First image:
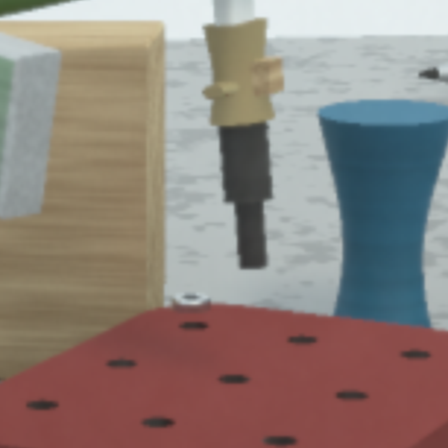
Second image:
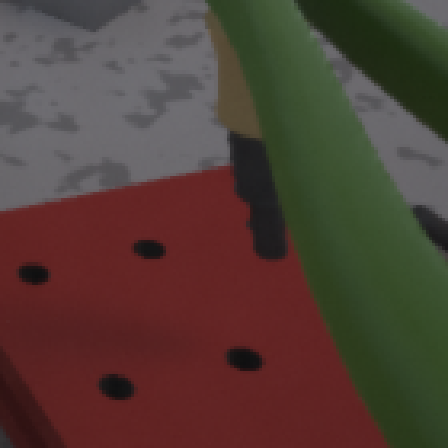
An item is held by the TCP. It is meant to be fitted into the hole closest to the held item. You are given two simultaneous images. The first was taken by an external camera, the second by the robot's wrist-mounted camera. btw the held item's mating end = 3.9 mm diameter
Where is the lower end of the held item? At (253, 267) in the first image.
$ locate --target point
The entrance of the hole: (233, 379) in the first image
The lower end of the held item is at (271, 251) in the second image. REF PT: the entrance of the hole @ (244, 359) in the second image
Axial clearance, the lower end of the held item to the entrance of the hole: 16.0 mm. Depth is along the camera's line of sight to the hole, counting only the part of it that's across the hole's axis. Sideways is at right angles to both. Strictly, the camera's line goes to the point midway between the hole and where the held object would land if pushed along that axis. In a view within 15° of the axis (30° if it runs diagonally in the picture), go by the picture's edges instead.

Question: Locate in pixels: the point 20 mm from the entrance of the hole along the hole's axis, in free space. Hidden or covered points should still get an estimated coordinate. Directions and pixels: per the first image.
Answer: (235, 235)
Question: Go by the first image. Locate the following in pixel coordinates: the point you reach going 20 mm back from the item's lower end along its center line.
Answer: (242, 118)
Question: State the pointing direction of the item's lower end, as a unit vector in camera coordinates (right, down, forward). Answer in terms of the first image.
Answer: [0.10, 0.97, 0.22]
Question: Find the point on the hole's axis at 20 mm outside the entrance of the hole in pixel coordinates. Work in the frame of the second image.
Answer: (249, 226)
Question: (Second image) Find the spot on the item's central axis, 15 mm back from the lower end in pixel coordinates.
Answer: (259, 148)
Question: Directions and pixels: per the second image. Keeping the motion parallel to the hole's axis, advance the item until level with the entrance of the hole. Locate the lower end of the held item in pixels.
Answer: (266, 356)
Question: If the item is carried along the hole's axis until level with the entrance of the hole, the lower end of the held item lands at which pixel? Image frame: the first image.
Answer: (251, 382)
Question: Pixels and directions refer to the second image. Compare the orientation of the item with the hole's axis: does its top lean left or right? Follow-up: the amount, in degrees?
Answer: 7 degrees left
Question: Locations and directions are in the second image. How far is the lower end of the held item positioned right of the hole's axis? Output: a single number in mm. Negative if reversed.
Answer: 3
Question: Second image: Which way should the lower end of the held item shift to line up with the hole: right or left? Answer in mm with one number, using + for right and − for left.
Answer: -3
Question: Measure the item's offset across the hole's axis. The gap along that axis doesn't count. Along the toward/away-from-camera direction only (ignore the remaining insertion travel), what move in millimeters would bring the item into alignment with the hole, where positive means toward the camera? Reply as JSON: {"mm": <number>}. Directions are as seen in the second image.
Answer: {"mm": 1}
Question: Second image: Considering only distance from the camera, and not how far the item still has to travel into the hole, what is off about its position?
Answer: It is too far from the camera
